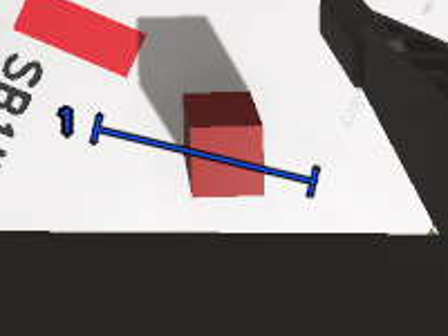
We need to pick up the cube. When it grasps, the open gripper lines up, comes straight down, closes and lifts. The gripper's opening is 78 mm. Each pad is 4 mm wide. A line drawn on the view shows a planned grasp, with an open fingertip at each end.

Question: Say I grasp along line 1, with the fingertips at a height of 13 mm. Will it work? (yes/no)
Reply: yes
